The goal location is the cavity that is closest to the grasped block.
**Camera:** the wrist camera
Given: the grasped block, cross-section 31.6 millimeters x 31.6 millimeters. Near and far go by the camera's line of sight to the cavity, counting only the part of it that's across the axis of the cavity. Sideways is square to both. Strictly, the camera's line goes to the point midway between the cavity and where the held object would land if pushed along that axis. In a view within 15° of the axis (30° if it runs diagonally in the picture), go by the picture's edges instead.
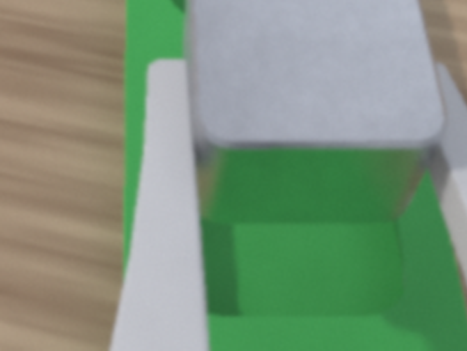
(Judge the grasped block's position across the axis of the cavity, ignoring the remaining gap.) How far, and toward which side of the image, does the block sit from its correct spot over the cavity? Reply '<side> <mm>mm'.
left 2.0mm
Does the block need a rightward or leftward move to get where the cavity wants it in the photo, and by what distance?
Rightward, 2.0 mm
